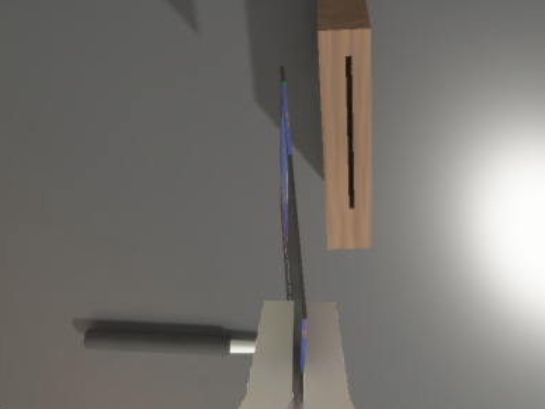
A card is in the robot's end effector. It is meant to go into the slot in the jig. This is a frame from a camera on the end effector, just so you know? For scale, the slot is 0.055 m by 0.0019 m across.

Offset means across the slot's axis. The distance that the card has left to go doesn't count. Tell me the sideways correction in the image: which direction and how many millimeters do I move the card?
Right, 21 mm

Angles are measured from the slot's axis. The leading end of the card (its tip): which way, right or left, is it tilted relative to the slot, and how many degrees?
Left, 4°

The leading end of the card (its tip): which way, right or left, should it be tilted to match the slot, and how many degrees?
Right, 4°

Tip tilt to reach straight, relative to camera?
11° away from the camera.

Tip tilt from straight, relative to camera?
11° toward the camera.

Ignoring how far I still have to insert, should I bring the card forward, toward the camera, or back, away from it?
I should bring it back.

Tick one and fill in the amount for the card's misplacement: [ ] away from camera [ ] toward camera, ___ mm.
Toward camera, 4 mm

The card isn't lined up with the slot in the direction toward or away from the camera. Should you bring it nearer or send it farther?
Farther

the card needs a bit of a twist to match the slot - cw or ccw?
ccw

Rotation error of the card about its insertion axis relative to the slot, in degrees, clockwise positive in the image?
+4

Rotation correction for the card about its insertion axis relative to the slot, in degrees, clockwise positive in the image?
-4
